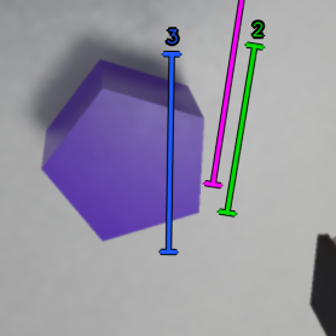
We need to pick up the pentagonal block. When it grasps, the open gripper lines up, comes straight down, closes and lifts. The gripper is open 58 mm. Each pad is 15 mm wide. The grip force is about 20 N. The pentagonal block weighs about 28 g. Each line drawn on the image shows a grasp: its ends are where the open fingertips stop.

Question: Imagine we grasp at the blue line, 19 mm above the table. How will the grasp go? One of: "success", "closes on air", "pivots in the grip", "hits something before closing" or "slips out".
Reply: success
